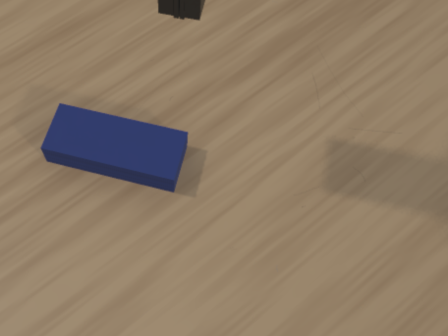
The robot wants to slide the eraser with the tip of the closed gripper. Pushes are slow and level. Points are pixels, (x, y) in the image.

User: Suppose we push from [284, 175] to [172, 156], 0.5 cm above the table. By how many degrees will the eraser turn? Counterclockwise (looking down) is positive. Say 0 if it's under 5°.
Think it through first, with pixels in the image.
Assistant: In the image, it goes mostly left.
The center of mass is at [115, 147].
The push's line passes through the center of mass.
Pushing left, through the center of mass, slides it with almost no turn.
Answer: 0
